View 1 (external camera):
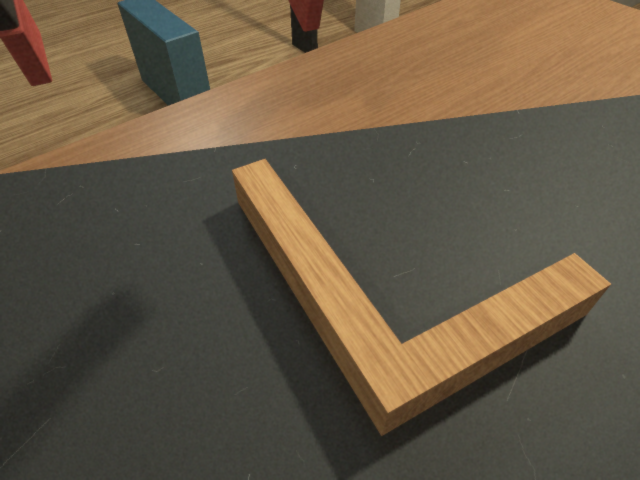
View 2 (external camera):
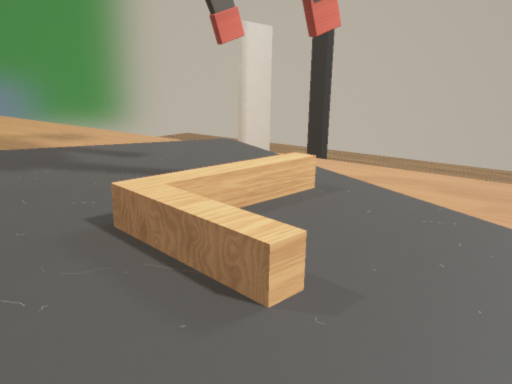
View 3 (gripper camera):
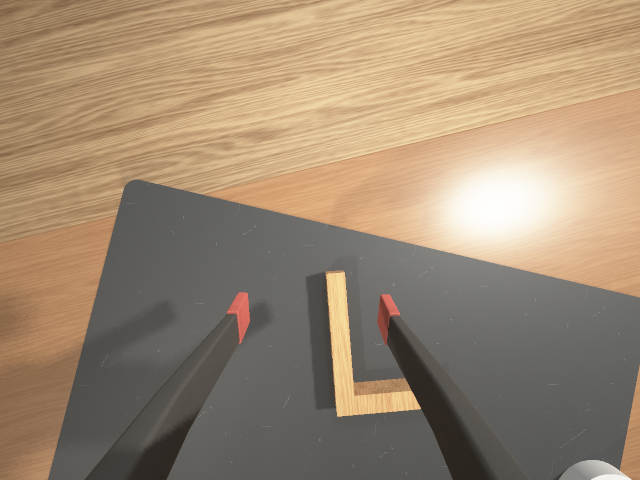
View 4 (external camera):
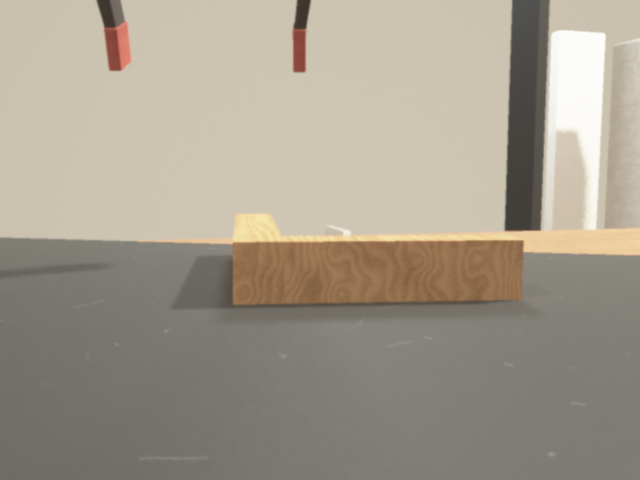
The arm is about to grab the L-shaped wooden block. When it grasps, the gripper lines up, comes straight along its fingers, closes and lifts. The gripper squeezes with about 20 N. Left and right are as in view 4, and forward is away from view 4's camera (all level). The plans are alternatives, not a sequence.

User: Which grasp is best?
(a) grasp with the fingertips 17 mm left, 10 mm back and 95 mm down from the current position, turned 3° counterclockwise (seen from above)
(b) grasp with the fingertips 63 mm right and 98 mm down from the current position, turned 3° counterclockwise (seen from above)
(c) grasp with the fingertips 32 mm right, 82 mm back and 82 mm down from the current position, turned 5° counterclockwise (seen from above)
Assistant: (c)

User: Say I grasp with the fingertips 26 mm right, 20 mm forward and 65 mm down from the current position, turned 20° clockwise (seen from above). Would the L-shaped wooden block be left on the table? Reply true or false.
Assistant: true

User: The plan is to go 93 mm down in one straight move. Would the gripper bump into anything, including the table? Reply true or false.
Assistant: false

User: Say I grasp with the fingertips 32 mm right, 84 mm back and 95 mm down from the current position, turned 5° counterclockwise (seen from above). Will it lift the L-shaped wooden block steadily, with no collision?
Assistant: Yes.

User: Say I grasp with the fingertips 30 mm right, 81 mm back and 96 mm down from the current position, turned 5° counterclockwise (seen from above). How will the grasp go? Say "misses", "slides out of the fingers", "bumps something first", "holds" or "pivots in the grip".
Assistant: holds

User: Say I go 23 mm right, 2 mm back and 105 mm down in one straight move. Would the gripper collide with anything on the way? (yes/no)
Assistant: yes

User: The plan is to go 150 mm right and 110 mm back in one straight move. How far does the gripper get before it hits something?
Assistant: All the way

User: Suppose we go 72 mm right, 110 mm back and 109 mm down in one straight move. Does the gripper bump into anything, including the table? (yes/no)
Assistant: yes

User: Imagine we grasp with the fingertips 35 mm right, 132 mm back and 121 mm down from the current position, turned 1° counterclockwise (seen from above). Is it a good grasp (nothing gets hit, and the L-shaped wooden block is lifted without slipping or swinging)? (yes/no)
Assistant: no

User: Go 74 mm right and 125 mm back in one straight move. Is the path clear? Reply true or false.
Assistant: true
